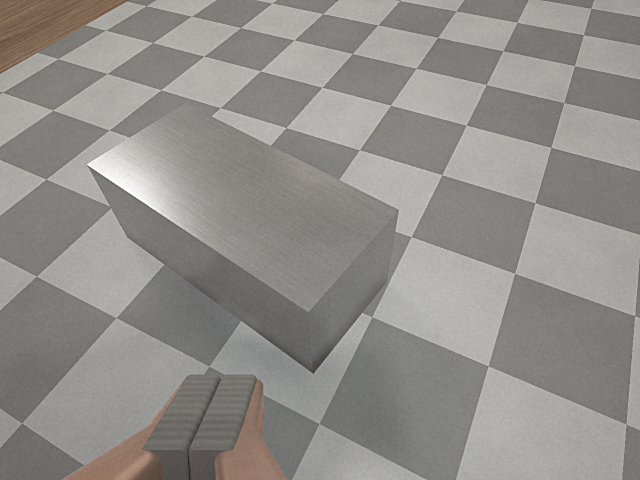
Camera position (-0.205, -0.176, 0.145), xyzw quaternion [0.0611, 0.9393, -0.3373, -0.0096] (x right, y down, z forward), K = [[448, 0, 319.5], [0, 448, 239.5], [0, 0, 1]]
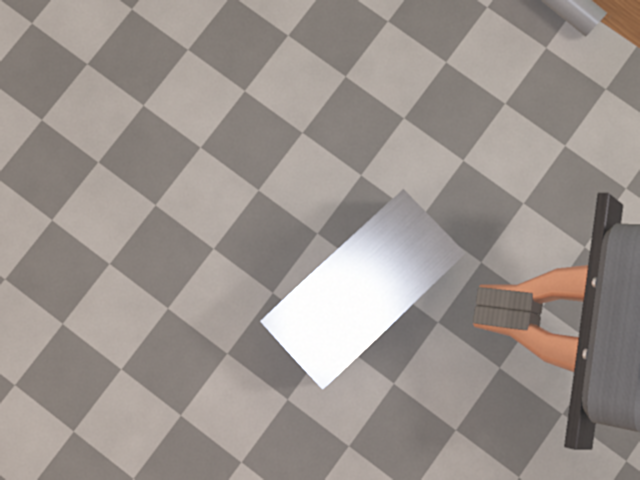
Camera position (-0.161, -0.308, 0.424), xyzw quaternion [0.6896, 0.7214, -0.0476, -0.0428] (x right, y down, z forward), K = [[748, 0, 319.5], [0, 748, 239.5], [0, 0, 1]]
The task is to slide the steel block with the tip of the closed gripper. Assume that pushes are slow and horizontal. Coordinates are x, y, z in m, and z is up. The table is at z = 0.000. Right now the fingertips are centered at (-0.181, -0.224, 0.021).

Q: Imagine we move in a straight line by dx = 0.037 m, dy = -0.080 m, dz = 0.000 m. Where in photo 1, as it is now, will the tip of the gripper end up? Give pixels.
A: (129, 207)

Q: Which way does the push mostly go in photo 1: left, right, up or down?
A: up

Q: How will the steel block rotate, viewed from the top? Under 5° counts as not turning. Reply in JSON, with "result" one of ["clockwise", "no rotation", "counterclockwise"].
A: {"result": "clockwise"}

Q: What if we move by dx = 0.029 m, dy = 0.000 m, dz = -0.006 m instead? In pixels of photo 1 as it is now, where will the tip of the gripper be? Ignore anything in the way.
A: (124, 420)

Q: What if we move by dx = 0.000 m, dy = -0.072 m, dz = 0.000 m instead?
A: (225, 212)

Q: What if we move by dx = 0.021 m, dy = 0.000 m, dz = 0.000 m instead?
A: (147, 408)
